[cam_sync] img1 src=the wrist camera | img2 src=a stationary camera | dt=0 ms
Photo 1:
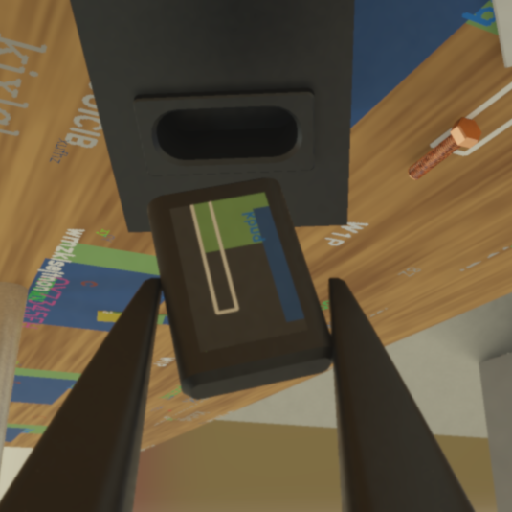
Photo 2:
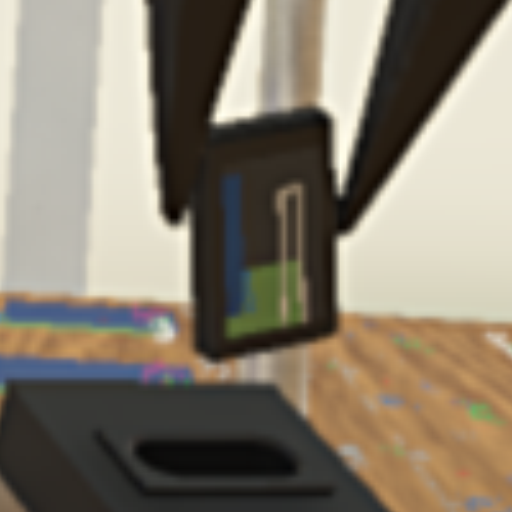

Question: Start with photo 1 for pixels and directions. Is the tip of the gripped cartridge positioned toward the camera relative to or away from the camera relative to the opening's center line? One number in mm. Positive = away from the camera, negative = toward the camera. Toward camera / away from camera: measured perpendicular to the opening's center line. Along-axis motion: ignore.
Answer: -2
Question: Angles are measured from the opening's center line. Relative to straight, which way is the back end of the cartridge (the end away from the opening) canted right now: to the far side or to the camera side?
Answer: Far side
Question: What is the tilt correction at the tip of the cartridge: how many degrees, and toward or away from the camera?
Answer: 8° away from the camera
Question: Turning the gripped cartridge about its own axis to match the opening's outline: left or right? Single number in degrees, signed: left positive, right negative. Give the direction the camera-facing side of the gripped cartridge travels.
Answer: +3
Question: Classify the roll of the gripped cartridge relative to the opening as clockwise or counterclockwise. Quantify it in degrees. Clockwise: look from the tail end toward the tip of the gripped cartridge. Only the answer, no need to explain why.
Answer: clockwise, 3°
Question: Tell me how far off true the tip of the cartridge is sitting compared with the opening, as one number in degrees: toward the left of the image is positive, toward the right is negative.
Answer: 15°
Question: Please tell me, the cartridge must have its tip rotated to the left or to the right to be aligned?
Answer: To the right.
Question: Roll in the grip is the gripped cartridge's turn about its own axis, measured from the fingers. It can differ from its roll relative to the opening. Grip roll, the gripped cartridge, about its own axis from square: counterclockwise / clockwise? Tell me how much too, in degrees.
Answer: clockwise, 1°
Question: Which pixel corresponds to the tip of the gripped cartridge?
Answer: (213, 195)
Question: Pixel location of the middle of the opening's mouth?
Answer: (226, 137)
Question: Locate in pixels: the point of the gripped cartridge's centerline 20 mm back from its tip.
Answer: (234, 276)
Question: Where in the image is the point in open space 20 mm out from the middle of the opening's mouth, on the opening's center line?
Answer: (222, 193)
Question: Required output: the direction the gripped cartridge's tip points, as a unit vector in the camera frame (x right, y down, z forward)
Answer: [-0.24, -0.78, 0.57]
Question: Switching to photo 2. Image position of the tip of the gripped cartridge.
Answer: (266, 345)
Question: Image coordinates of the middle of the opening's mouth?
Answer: (217, 455)
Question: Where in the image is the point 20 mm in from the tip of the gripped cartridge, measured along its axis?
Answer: (263, 238)
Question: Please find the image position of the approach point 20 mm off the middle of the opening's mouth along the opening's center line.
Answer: (247, 356)
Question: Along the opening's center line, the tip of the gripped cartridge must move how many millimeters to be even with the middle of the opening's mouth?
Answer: 24 mm
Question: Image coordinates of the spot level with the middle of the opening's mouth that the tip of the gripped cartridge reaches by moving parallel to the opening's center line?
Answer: (230, 462)
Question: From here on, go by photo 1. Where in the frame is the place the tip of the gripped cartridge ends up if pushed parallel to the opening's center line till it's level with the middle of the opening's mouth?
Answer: (220, 127)
